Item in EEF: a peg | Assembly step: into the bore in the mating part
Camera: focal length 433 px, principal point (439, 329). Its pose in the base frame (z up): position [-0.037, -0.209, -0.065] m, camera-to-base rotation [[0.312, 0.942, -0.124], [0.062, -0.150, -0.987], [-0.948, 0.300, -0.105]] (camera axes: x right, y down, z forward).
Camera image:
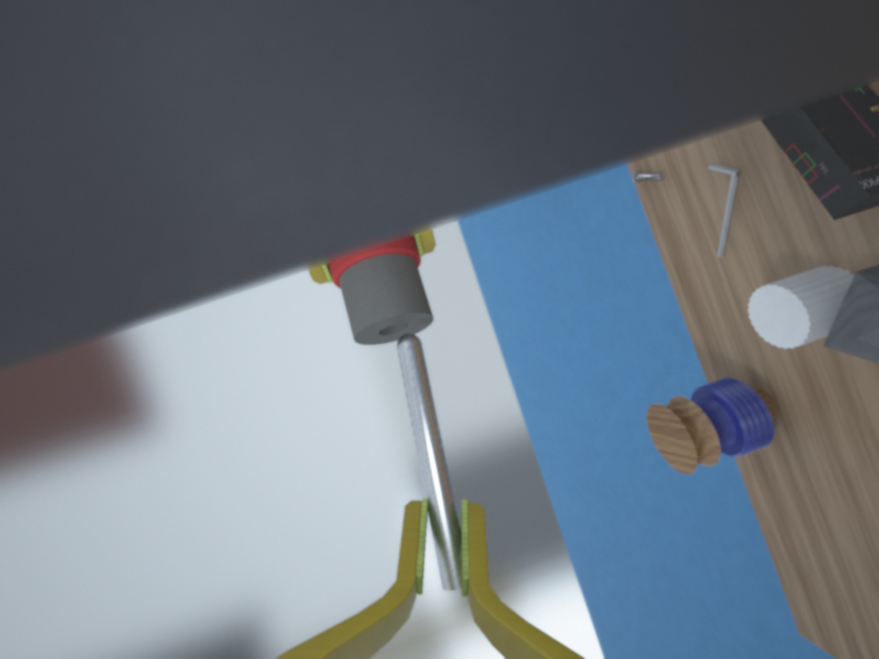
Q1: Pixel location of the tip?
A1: (407, 334)
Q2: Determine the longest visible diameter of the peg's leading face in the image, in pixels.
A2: 11
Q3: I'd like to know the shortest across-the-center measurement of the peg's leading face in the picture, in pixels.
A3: 3
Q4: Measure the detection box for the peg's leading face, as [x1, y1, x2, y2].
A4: [401, 332, 412, 336]
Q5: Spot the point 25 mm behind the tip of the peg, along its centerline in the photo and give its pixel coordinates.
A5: (426, 433)
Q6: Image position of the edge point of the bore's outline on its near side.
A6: (392, 325)
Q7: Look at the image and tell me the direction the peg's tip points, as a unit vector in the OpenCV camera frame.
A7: [-0.21, -0.94, 0.28]
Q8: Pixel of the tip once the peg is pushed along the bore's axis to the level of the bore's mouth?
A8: (404, 323)
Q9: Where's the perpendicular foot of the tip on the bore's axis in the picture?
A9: (397, 340)
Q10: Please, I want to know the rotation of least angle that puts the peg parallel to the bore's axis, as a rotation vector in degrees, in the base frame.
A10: [-1, 5, 0]
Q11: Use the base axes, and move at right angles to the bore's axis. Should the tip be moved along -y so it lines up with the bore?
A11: yes
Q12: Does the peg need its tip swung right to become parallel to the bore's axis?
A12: no
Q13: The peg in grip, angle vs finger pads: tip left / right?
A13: left
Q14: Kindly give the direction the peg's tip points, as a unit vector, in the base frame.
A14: [-0.98, -0.15, -0.11]
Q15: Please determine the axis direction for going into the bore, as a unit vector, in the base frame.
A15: [-0.99, -0.14, -0.03]
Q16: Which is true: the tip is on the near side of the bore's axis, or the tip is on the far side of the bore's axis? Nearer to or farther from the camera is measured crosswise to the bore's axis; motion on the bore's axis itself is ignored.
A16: near side
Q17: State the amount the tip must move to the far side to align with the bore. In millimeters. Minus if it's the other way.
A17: 3
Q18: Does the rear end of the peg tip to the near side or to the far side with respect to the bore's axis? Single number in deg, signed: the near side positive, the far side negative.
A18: 0
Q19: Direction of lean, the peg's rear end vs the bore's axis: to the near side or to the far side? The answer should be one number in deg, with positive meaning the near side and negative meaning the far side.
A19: 0
